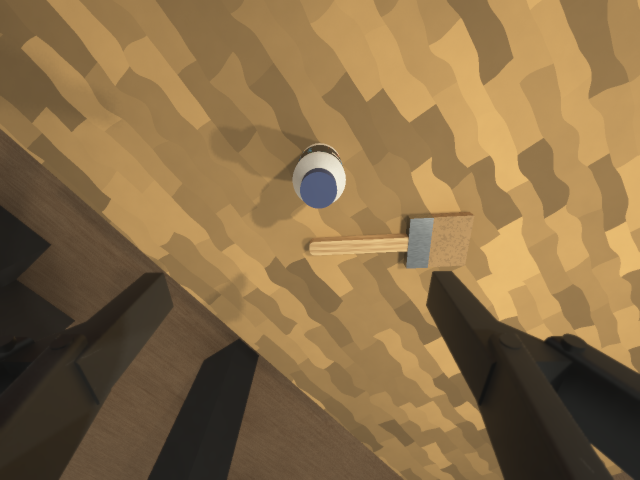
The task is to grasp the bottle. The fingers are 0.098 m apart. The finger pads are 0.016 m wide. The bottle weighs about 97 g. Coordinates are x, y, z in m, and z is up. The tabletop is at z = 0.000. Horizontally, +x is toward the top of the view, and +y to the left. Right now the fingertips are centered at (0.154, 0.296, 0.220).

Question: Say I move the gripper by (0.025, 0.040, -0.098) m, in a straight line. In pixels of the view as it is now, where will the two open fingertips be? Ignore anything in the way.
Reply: (174, 171) and (322, 169)

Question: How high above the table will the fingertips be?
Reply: 0.121 m

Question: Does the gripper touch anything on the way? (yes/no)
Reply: no

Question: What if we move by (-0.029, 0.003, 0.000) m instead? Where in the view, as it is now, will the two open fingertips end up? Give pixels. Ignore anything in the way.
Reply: (178, 346) and (410, 346)

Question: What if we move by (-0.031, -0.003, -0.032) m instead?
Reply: (219, 303) and (404, 302)

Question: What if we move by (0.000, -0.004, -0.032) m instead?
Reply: (210, 251) and (414, 249)

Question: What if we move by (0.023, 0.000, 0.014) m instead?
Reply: (128, 254) and (458, 252)

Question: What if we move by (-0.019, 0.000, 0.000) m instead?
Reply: (180, 329) and (420, 329)

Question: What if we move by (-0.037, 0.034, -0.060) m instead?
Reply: (176, 282) and (331, 281)

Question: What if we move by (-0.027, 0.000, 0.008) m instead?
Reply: (175, 358) and (423, 358)

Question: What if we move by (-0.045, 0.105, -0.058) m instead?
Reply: (66, 294) and (219, 293)
